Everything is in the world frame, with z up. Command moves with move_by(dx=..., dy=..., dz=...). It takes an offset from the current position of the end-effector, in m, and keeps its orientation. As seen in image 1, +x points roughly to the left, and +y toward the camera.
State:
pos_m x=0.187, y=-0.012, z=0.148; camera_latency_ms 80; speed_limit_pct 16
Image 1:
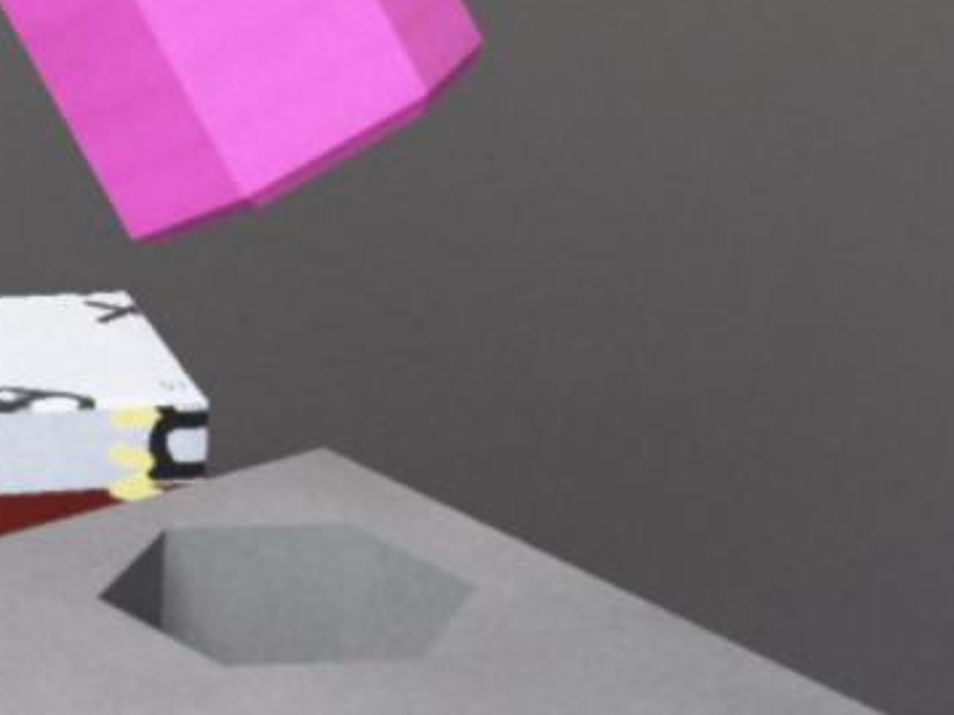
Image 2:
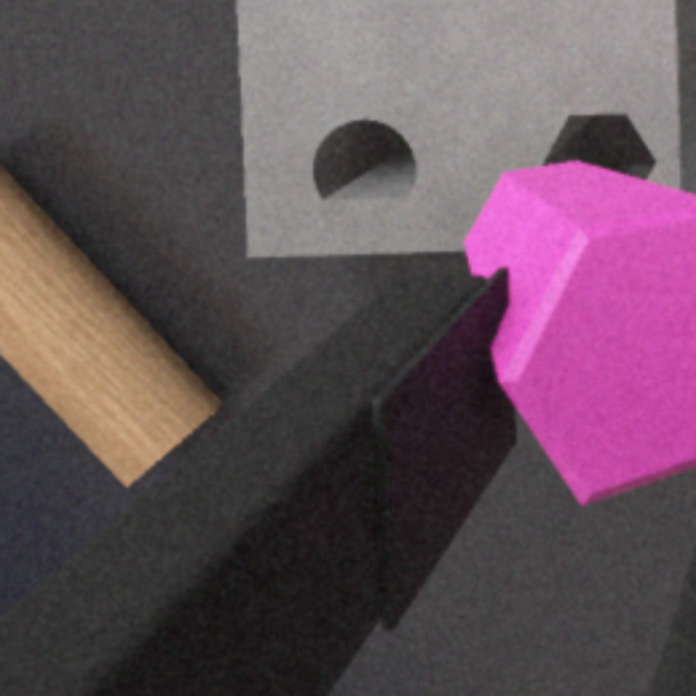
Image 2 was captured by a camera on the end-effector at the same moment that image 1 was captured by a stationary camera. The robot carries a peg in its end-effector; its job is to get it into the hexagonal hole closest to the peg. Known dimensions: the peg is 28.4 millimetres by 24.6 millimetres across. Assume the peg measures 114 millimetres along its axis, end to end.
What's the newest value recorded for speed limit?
16%
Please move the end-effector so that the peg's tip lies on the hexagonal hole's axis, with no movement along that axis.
move_by(dx=0.000, dy=0.000, dz=0.000)
